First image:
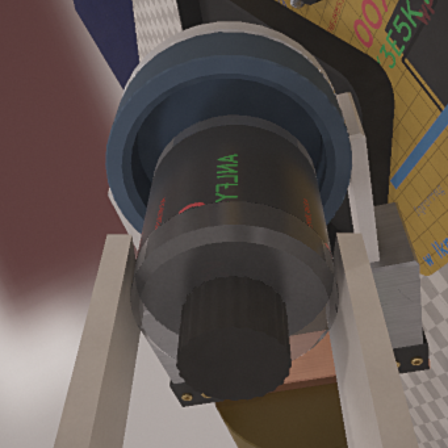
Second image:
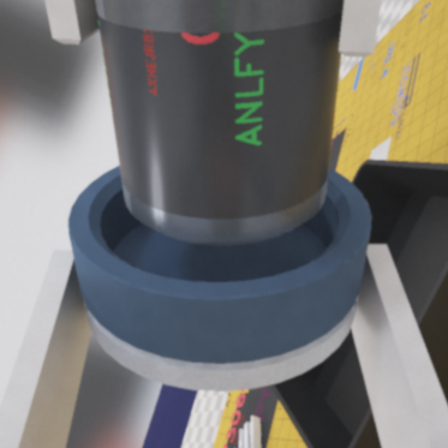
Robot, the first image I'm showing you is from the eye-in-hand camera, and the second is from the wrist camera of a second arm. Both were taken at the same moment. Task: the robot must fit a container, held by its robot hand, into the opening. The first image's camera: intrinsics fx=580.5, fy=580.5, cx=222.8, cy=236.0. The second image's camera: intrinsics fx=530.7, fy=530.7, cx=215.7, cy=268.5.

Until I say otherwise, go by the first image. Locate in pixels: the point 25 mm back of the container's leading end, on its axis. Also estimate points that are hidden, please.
(234, 250)

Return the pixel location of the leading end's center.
(234, 184)

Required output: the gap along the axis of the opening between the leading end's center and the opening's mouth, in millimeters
2.5 mm

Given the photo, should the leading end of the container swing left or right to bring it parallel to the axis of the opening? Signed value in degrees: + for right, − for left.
0

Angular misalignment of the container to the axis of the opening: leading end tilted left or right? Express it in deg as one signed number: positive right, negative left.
0

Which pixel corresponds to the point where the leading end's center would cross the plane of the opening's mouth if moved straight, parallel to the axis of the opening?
(234, 178)

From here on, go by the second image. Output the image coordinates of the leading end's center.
(224, 195)

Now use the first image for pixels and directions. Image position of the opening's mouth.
(228, 175)

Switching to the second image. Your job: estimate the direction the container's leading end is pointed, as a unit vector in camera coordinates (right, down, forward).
[0.03, 0.80, 0.60]

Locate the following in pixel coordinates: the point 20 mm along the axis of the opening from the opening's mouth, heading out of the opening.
(217, 107)

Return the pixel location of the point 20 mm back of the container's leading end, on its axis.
(223, 96)

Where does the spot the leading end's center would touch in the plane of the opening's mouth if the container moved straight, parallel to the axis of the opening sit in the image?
(225, 206)

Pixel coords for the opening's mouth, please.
(219, 203)

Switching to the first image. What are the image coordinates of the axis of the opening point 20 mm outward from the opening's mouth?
(228, 224)

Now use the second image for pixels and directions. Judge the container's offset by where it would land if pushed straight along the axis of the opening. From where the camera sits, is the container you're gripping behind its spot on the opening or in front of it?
In front

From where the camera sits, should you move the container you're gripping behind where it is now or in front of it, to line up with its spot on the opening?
Behind
